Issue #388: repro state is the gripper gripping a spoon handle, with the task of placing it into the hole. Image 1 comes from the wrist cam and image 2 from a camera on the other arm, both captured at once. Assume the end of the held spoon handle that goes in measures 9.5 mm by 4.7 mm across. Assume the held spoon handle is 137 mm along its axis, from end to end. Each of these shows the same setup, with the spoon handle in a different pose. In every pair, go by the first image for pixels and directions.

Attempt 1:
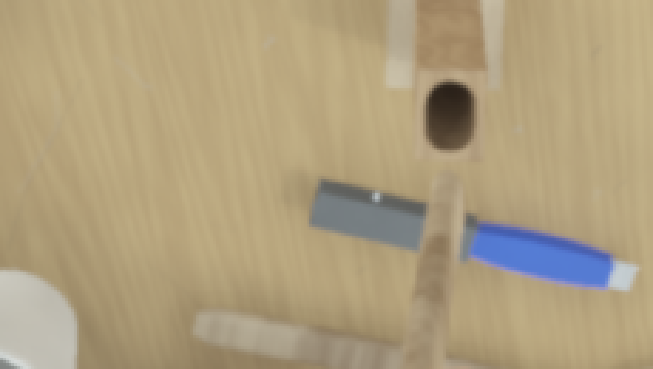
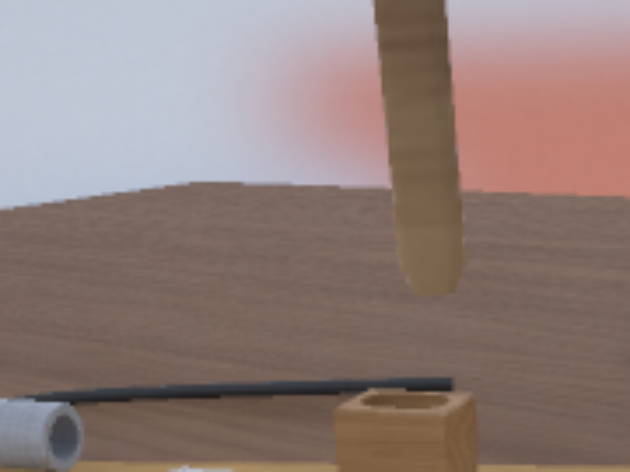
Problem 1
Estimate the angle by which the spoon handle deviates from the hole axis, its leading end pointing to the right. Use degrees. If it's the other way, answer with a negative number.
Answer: 5

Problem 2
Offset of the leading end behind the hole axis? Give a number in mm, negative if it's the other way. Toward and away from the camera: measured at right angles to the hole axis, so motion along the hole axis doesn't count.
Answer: 5.5

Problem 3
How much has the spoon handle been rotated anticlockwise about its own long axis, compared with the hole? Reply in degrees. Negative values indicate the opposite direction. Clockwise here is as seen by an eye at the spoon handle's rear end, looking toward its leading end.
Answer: 9

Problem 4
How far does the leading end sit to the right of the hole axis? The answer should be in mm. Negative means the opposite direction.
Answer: -0.5
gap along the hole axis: 15.8 mm

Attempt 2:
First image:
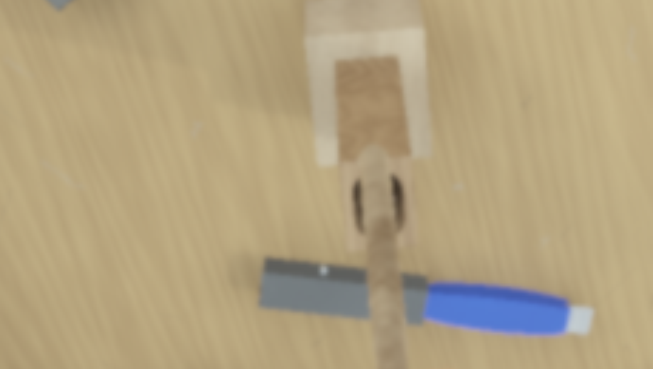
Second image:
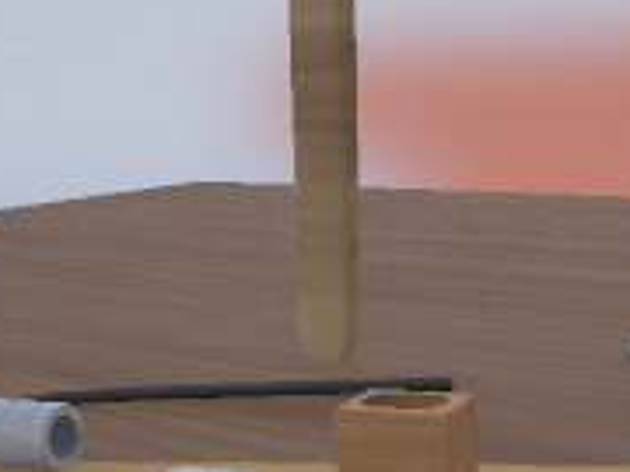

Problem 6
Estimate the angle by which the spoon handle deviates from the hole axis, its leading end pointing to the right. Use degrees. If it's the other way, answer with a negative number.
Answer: 0

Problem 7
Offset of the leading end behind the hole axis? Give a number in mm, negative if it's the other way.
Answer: -11.5

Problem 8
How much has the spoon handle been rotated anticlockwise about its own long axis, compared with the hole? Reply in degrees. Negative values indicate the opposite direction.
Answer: 0

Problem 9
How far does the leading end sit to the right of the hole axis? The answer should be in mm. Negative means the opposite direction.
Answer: -0.2
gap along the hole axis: 5.6 mm

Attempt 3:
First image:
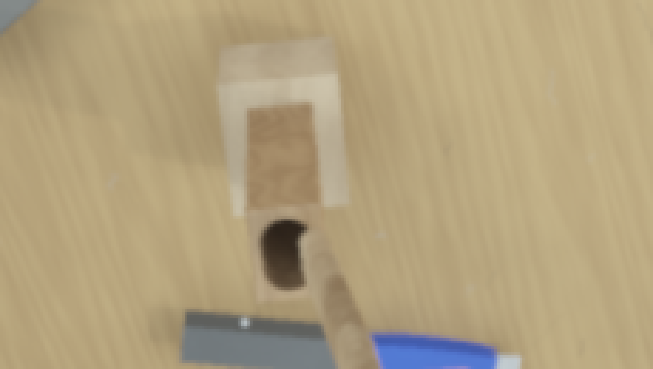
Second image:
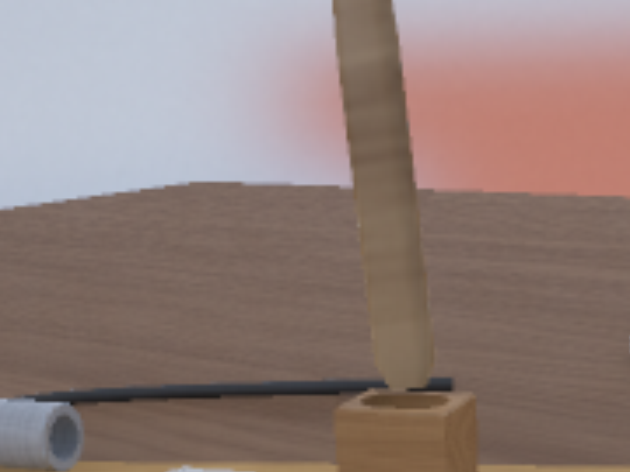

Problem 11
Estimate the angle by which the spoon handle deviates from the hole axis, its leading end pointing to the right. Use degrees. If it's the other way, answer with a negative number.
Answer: -6

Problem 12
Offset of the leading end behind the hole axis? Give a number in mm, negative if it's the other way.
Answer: -1.5

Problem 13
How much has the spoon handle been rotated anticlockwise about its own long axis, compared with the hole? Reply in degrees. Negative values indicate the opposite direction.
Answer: 0

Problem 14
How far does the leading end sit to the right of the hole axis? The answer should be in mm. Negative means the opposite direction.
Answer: 4.2
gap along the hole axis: 0.8 mm

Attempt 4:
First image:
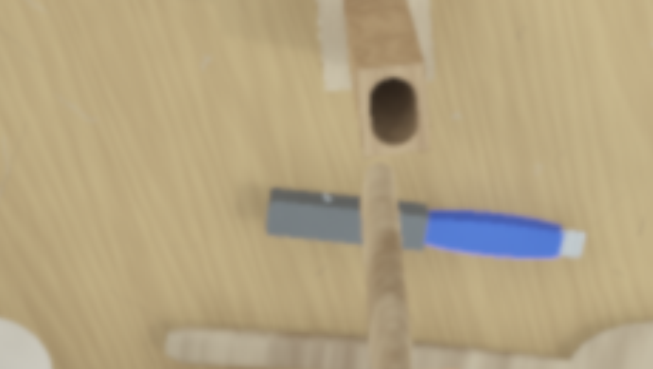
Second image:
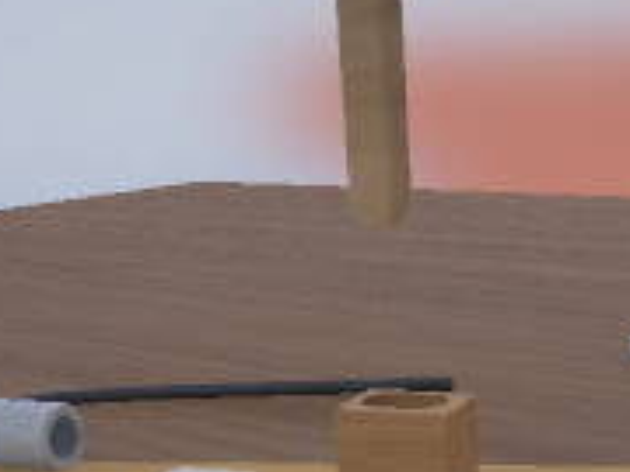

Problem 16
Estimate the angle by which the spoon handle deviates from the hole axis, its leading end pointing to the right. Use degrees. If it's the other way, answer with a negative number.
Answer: 2

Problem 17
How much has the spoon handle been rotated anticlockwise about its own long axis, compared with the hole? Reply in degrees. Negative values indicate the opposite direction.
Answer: -14

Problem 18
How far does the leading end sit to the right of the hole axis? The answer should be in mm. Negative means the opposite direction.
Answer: -5.0
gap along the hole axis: 25.6 mm
